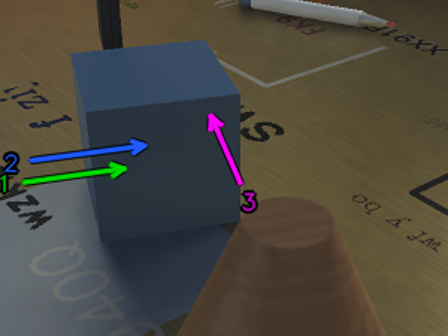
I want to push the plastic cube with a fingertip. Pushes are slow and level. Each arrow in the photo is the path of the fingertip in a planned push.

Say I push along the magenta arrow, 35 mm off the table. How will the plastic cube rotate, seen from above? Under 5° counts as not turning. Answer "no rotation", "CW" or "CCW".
CCW
